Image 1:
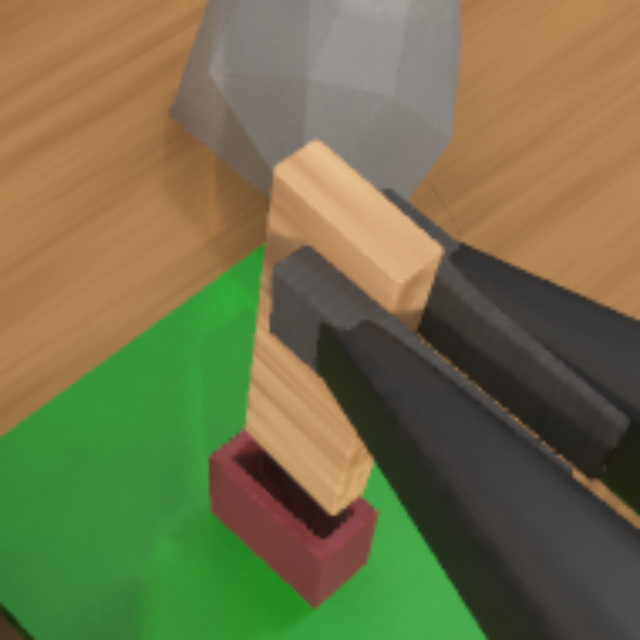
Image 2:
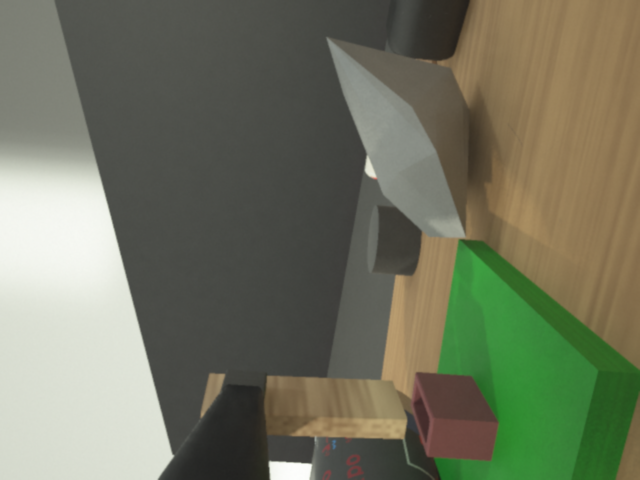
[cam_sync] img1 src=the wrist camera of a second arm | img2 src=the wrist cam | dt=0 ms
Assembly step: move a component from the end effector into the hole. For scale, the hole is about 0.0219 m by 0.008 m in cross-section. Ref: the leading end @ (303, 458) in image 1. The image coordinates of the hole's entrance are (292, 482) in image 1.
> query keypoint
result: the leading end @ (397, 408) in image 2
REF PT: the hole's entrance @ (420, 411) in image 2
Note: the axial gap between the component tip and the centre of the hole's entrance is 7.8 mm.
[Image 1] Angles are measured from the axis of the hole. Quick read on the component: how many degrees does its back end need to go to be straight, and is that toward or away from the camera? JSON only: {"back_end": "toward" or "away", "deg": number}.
{"back_end": "away", "deg": 2}
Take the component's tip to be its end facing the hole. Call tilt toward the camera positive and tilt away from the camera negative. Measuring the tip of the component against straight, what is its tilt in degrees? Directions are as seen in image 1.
-2°
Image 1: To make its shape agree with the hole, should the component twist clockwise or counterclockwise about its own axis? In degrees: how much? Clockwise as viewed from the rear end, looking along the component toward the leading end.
Counterclockwise, 2 degrees
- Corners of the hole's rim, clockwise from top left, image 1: (230, 456), (264, 429), (356, 510), (322, 539)
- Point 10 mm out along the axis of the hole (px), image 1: (295, 452)
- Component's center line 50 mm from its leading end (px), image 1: (344, 269)
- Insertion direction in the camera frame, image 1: [-0.03, 0.48, 0.88]
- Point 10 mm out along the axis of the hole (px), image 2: (390, 409)
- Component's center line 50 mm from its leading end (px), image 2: (241, 402)
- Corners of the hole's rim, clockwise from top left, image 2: (415, 382), (429, 420), (426, 443), (412, 403)
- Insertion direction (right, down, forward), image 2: [1.00, 0.08, 0.03]
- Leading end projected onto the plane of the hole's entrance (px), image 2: (421, 409)
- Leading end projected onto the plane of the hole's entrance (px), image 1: (301, 482)
